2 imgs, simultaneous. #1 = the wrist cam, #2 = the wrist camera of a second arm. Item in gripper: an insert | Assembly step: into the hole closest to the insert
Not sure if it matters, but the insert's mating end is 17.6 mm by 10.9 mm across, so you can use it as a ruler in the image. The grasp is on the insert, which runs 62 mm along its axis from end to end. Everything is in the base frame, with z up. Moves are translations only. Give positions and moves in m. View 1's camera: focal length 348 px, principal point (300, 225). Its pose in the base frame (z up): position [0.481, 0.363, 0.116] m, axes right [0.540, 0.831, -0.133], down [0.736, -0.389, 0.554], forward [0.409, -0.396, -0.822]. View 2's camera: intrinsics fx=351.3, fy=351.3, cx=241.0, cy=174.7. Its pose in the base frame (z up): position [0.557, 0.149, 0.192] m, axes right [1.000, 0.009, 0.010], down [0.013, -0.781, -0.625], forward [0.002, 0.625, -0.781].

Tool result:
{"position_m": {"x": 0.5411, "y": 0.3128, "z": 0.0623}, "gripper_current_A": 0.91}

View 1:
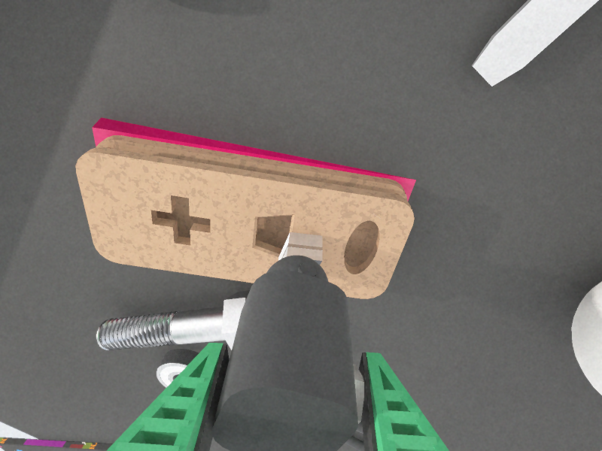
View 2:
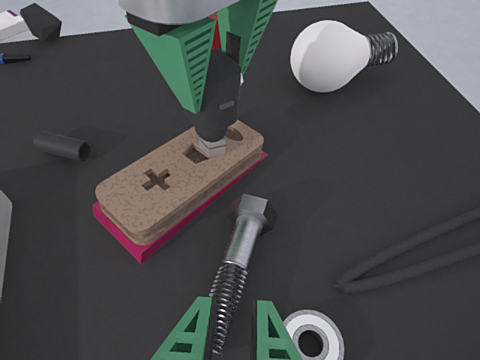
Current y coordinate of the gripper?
0.3128
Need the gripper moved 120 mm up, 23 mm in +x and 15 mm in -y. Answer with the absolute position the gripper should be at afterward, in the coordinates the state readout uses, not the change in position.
{"x": 0.5641, "y": 0.2978, "z": 0.1823}
